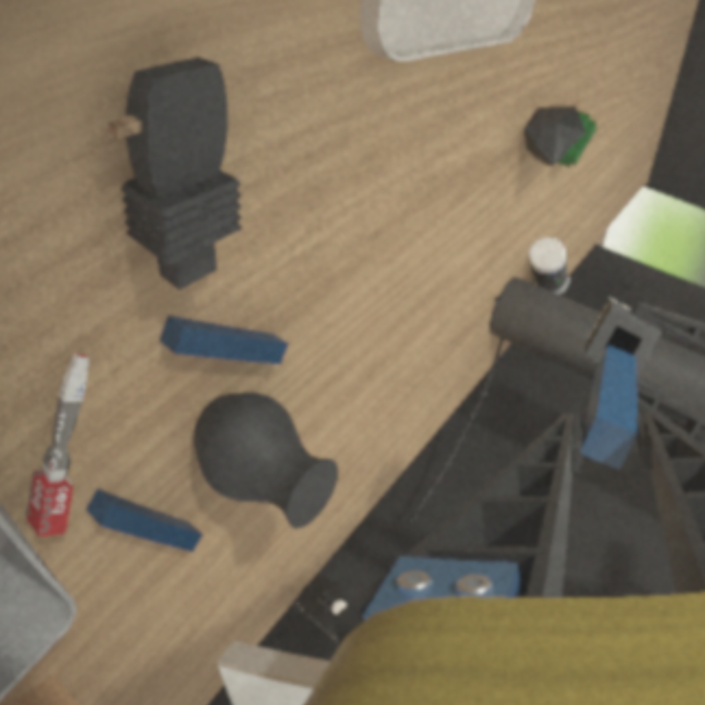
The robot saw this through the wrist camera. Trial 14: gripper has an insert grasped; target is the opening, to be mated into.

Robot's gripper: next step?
Swing the insert's rear end 3 degrees to the right and 4 degrees toward the top of the picture, pivoting on its tip. Turn it 5 degrees clockwise, as seen from its rear end. Move the insert 3.4 mm to the right and 5.5 mm toward the top of the picture. Then push it straight in.
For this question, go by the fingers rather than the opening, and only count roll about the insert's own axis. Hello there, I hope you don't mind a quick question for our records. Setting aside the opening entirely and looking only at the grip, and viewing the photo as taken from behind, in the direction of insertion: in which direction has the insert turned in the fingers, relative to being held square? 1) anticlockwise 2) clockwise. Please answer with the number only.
2
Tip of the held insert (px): (615, 364)
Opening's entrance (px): (622, 344)
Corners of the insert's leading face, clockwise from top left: (607, 345), (636, 357), (623, 383), (595, 372)
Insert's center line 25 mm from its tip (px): (613, 383)
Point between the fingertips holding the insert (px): (608, 425)
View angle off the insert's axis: 17 degrees
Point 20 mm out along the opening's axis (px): (624, 353)
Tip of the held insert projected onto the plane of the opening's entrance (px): (614, 357)
